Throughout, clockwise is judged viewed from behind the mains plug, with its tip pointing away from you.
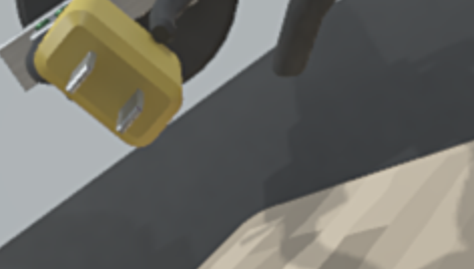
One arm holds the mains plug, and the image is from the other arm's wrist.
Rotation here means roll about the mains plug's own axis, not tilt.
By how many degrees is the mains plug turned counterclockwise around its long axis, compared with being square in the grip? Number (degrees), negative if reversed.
-17
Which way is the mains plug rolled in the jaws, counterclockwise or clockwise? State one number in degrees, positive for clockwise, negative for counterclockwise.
17
